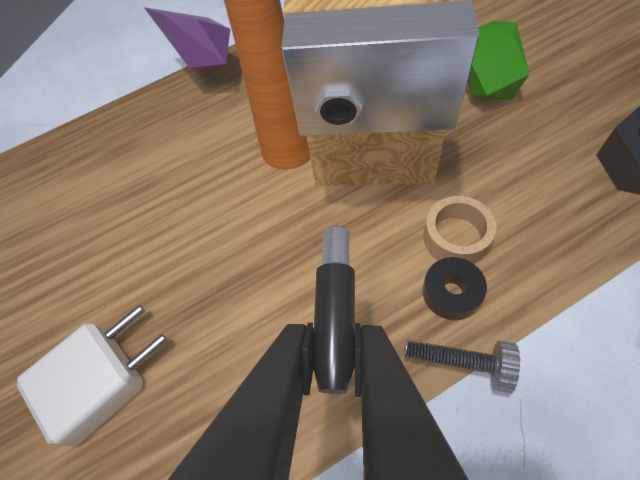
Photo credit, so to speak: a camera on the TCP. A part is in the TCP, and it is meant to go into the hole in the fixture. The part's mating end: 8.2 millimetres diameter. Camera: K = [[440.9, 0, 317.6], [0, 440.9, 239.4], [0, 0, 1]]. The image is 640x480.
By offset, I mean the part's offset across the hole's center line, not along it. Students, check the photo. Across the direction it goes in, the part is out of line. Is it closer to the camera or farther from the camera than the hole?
Farther

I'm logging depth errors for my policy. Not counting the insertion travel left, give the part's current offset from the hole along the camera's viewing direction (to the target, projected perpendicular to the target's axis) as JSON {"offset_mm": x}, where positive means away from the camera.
{"offset_mm": 1.6}

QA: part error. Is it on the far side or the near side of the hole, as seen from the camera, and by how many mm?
Far side, 1.6 mm
